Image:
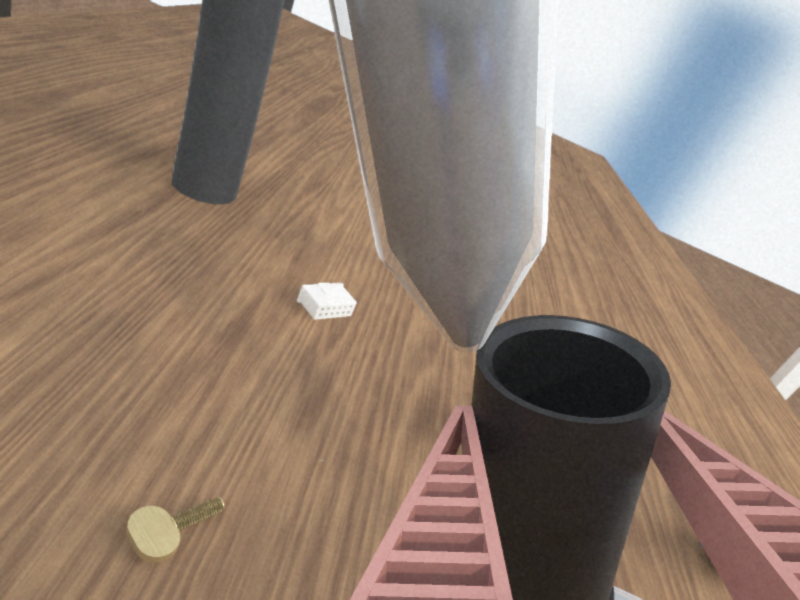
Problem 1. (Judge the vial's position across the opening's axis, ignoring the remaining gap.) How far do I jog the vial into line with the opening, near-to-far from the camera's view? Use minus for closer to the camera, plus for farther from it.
-0.8 mm

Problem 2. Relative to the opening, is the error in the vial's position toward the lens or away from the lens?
Away from the lens

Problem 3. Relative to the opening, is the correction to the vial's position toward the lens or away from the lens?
Toward the lens

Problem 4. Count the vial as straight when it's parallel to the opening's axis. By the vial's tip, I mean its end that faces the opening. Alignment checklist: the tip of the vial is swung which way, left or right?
right

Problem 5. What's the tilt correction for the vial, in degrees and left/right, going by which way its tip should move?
5° left

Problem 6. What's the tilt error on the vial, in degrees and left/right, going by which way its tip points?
5° right

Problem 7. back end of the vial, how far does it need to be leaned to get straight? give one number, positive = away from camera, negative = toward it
+14°

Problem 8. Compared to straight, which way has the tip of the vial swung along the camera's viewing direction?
Away from the camera

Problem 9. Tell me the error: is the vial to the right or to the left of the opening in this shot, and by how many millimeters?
To the left, 19.1 millimeters
